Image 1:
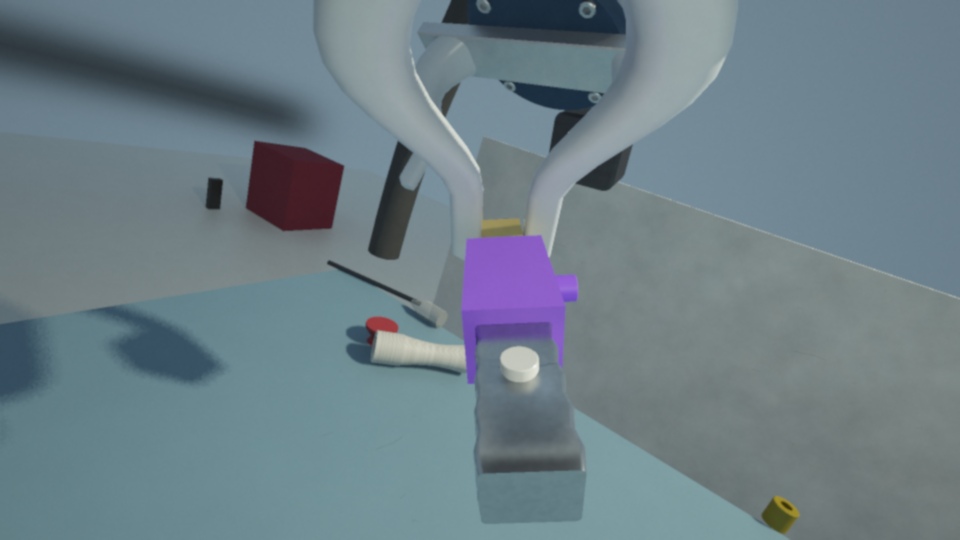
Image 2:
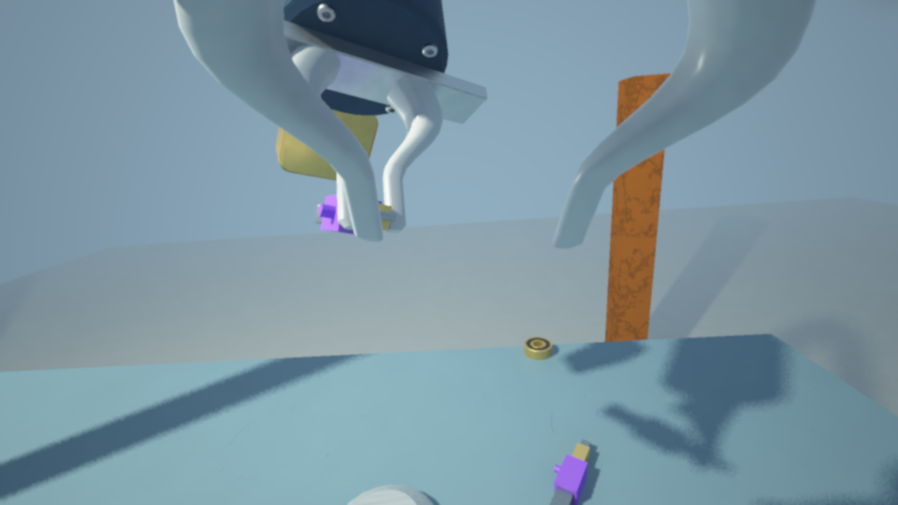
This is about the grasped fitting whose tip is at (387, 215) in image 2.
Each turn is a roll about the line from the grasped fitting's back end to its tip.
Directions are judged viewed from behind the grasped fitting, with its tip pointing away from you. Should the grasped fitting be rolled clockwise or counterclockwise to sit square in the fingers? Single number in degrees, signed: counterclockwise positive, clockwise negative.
-5
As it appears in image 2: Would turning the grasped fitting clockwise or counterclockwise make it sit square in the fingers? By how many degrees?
5° counterclockwise
